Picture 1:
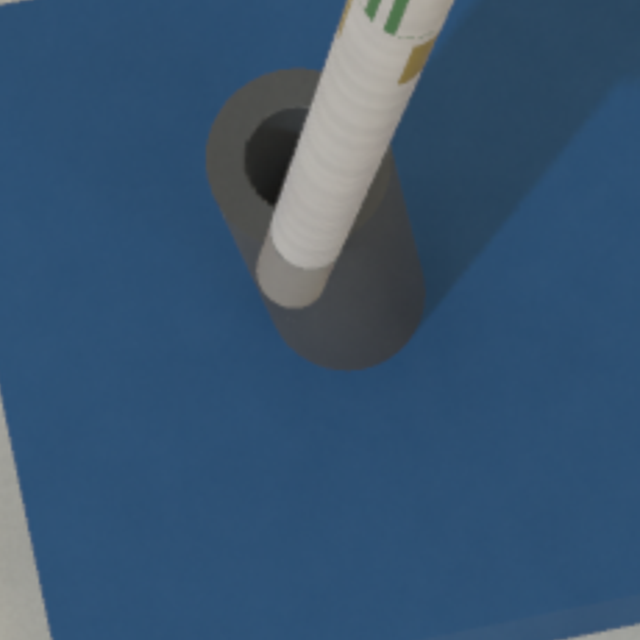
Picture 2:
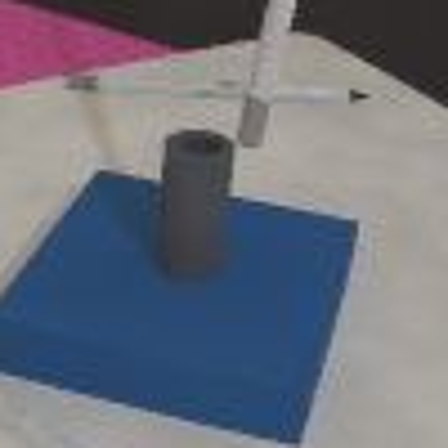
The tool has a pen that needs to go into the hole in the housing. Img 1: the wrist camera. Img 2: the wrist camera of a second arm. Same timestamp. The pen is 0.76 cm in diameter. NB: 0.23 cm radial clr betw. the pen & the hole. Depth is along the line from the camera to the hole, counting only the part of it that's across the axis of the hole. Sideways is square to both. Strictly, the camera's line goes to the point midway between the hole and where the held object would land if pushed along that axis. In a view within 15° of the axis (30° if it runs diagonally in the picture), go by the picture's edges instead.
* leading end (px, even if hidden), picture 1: (289,276)
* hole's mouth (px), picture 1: (298,159)
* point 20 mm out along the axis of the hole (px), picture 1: (269,78)
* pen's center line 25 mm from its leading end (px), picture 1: (321,196)
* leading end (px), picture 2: (247,145)
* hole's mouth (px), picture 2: (199,145)
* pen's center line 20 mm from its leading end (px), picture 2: (263,78)
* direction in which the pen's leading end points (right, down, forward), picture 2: [-0.21, 0.94, 0.27]
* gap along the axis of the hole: 4.8 mm
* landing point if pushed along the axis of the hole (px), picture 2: (246,159)
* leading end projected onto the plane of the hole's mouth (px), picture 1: (296,292)

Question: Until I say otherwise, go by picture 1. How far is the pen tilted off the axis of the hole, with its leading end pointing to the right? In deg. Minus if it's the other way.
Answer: -14

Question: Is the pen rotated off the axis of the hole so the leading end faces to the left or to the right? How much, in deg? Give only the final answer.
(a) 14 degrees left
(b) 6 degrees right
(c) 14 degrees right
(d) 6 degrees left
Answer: a

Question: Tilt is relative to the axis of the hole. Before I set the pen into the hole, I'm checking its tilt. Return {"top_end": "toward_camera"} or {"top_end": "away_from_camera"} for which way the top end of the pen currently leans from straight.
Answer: {"top_end": "toward_camera"}

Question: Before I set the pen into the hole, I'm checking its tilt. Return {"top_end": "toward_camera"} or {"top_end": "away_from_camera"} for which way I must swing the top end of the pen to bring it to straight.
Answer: {"top_end": "away_from_camera"}

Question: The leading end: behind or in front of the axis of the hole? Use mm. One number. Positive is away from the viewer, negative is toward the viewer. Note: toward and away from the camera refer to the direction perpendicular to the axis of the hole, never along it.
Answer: -14.2

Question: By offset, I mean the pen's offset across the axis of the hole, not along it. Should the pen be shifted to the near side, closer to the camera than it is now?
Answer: No

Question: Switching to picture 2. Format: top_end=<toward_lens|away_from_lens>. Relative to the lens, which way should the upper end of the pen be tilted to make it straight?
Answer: top_end=toward_lens

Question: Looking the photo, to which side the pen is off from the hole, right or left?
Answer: Right

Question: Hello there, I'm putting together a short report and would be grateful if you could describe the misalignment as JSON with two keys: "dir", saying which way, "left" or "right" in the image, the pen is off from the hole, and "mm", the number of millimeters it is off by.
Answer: {"dir": "right", "mm": 14.0}

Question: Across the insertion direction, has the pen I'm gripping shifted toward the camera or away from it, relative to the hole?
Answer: It has shifted toward the camera.
